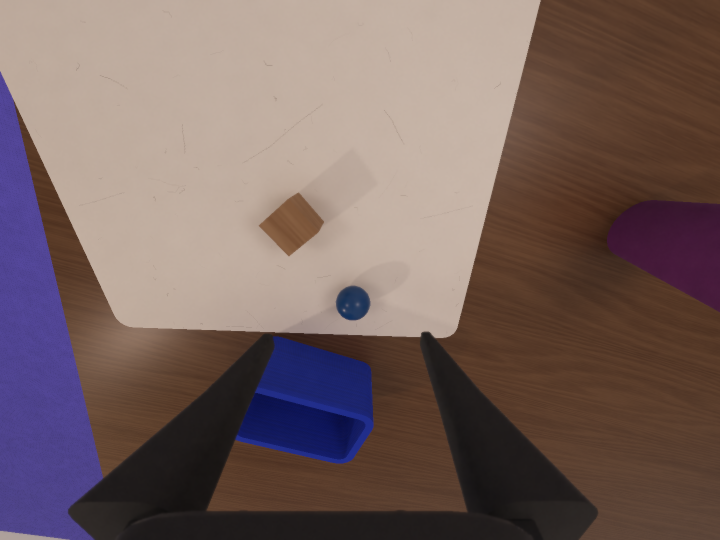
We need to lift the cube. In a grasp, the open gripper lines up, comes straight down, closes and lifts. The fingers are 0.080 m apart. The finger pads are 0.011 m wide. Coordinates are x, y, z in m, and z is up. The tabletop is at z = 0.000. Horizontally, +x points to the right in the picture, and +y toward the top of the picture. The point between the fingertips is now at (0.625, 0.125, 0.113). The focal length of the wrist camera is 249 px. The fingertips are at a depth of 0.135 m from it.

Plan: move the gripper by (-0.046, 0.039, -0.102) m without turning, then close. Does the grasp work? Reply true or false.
true

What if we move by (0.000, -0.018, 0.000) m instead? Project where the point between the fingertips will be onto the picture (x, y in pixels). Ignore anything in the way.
(347, 364)

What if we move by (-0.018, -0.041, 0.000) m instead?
(318, 391)

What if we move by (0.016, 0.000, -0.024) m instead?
(373, 314)

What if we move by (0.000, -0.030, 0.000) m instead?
(347, 379)
